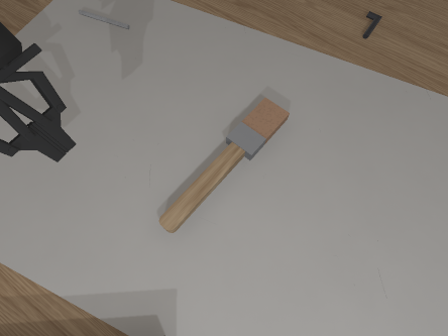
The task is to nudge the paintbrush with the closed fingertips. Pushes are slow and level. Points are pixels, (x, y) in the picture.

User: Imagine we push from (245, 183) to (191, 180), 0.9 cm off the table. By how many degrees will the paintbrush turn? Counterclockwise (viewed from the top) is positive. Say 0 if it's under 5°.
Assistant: -19

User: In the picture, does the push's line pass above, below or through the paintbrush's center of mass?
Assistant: Below it

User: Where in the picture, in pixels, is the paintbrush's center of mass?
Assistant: (233, 153)

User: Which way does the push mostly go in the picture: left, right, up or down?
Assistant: left
